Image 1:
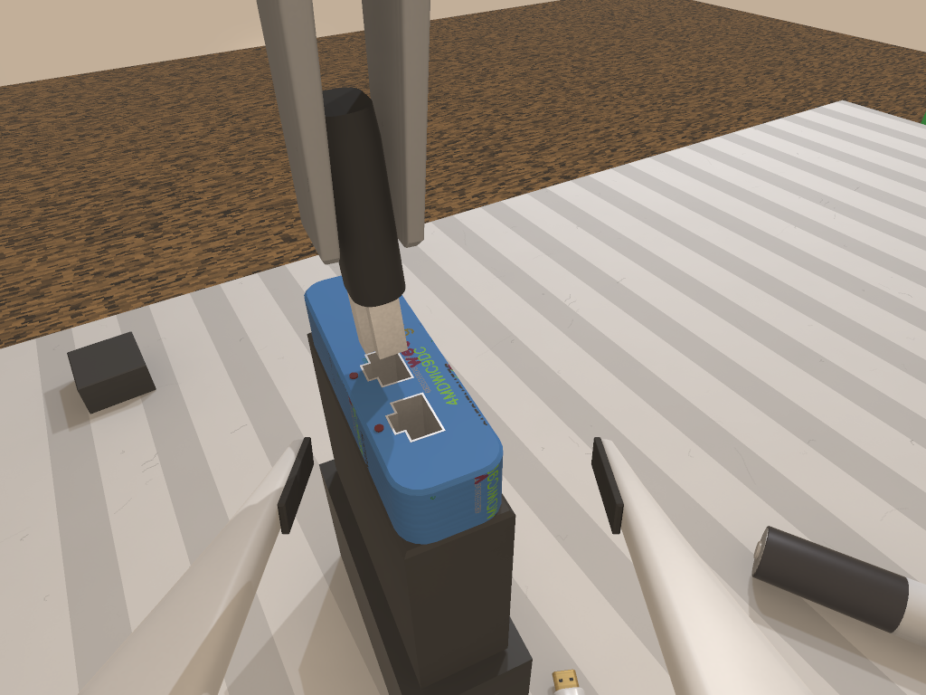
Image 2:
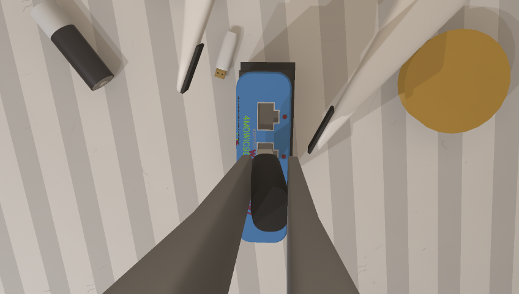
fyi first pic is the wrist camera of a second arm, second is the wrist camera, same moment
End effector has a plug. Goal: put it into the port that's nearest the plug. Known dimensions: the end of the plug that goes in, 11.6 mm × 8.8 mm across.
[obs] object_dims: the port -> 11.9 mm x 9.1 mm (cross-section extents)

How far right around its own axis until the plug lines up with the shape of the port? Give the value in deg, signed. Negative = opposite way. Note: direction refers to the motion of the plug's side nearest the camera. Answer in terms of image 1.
0

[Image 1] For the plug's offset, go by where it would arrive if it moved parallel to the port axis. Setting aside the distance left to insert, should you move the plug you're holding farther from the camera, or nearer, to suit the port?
Nearer

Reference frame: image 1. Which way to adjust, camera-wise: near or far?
Near.
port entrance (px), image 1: (388, 366)
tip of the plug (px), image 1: (385, 340)
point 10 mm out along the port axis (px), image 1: (384, 332)
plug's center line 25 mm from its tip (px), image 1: (366, 246)
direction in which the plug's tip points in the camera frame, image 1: [0.08, 0.76, 0.65]
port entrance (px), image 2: (265, 156)
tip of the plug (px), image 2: (264, 161)
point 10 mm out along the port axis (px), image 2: (264, 161)
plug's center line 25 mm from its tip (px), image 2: (266, 179)
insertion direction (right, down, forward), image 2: [0.04, -0.21, 0.98]
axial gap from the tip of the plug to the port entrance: 0.67 cm
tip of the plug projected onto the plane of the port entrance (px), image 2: (264, 158)
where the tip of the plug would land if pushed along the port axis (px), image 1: (388, 363)
